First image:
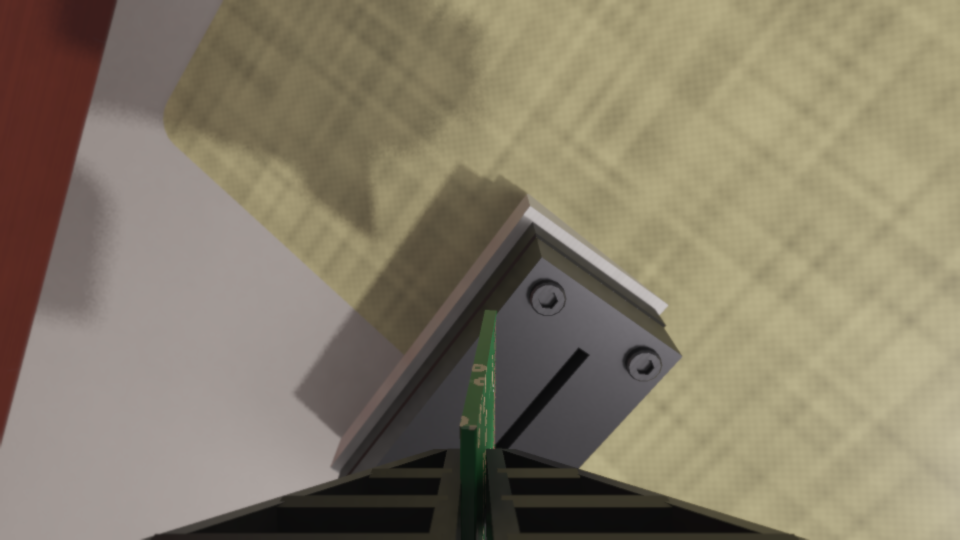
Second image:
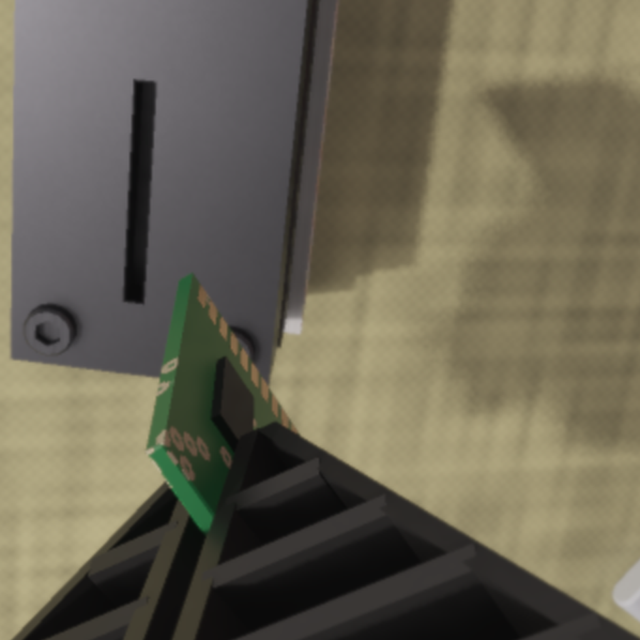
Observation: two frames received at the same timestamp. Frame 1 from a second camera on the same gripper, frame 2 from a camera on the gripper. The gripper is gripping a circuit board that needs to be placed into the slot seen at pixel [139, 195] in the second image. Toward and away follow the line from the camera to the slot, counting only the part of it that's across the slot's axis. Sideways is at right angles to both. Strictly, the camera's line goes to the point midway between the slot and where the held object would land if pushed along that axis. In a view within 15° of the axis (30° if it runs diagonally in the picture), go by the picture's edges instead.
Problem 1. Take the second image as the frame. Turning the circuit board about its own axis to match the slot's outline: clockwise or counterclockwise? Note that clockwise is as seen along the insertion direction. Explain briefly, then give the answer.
Across its leading end, its midline runs from (251, 386) to (264, 380)
Matched to the slot, that would run from (250, 382) to (265, 384)
So it's rolled about 36° counterclockwise
So: clockwise

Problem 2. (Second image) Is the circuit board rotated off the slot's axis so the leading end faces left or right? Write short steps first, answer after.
Leading end at (258, 383)
10 mm back along its center line: (256, 433)
If it were straight, that would be at (247, 432)
The difference has a component of 9.3 px right
At about 10.53 px/mm, that's 9.3 / 10.53 = 0.9 mm
Its tail end leans asin(0.9 / 10) = 5° that way, so its leading end points left
So: left

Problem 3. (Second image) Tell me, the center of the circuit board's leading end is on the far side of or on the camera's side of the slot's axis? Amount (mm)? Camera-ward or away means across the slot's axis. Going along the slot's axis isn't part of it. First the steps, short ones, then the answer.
The second image: leading end at (258, 383), slot at (139, 195)
The first image: leading end at (489, 398), slot at (538, 404)
Let g be the gap along the axis, d the offset away from the second image's camera, and s the offset to the right in the second image
s ≈ 20.3 mm
In the second image it looks 9.8 mm out along the axis: 0.37 g + 0.91 d - 0.17 s = 9.8
In the first image it looks -1.7 mm out along the axis: 0.52 g - 0.41 d - 0.75 s = -1.7
Solving: g = 28.4 mm, d = 3.0 mm
So: 3.0 mm to the far side

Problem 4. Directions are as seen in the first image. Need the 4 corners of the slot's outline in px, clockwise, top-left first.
(578, 347), (590, 354), (500, 457), (489, 450)

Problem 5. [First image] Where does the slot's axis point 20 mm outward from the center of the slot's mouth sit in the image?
(547, 467)

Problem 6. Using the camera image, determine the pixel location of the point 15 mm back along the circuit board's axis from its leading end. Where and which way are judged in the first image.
(481, 455)

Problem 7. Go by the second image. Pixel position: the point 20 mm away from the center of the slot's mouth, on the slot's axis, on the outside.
(102, 254)

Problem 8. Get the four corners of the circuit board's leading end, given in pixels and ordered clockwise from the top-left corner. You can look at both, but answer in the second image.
(179, 279), (192, 271), (332, 481), (318, 487)

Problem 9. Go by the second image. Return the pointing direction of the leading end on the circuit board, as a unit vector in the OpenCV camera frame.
[0.02, -0.35, 0.93]

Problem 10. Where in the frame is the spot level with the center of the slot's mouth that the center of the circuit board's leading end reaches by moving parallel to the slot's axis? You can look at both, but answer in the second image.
(281, 279)

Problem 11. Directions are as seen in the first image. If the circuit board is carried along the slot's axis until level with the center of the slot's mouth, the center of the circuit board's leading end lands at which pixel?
(489, 321)

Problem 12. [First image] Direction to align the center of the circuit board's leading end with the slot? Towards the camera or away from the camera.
away

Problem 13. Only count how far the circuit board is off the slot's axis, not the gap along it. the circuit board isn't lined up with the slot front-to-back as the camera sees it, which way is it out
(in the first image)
forward, toward the camera

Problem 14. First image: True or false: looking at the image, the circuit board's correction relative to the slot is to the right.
True

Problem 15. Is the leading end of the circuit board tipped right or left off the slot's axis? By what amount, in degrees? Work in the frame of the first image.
4° right
